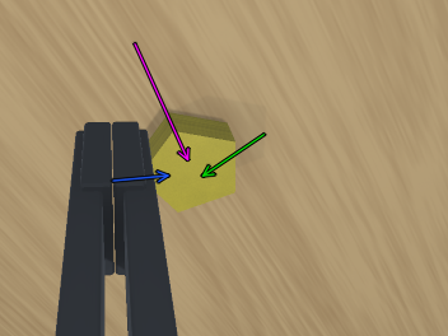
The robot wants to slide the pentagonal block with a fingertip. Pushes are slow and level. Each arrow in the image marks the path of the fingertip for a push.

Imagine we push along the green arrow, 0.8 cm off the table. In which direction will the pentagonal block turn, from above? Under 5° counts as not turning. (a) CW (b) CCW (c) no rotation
a
